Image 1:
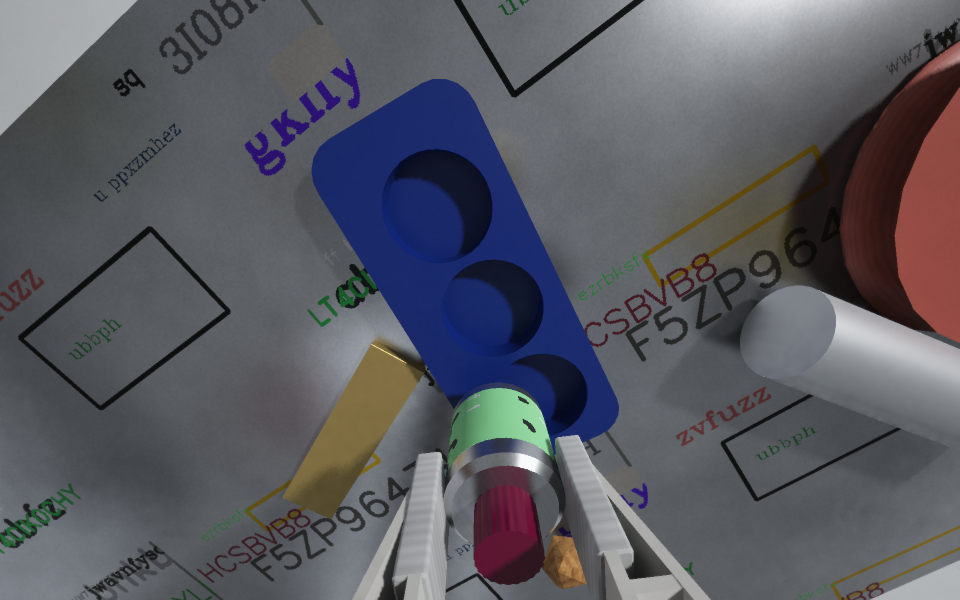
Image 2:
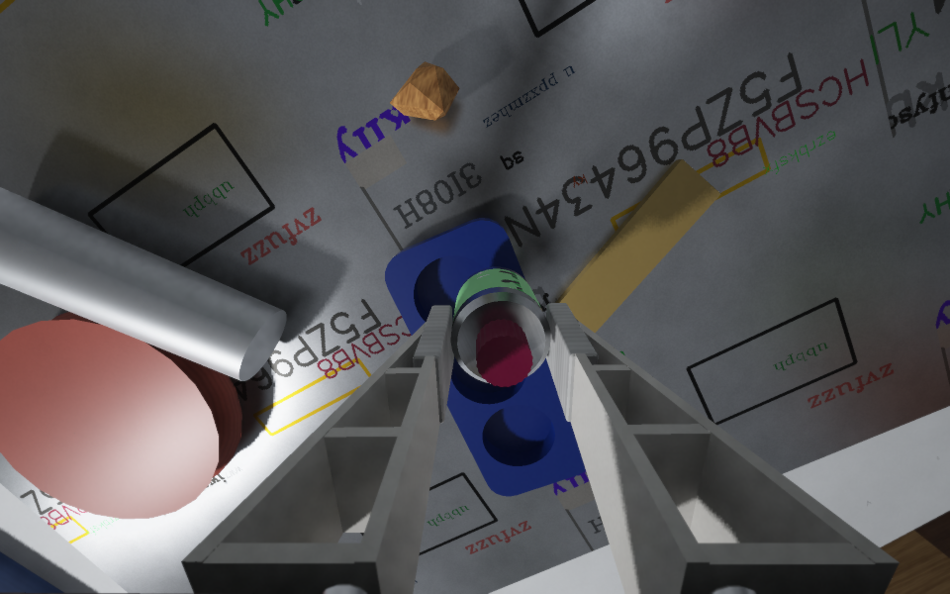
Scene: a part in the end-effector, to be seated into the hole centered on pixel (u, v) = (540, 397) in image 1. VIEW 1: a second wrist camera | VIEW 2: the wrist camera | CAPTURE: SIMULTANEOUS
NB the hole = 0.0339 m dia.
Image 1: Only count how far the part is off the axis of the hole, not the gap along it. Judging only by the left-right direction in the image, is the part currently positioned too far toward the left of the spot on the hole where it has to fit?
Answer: Yes
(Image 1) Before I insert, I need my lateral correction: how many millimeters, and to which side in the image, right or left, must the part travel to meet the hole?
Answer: 16.1 mm, right
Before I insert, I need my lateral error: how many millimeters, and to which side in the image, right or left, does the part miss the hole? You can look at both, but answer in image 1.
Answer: 16.1 mm, left
